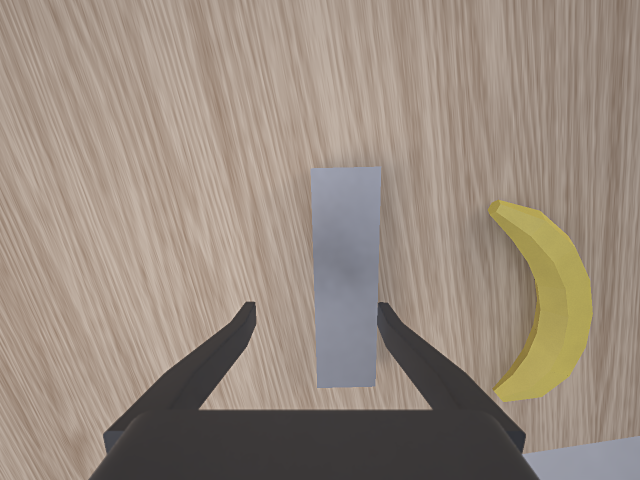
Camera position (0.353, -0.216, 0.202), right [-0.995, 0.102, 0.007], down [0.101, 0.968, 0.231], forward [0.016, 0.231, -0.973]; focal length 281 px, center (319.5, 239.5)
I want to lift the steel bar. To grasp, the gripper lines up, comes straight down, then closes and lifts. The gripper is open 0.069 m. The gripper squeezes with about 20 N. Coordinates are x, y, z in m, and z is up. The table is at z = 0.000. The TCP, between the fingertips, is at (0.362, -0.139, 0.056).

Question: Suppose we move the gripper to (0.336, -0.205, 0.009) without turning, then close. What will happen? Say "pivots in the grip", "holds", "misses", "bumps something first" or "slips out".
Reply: pivots in the grip
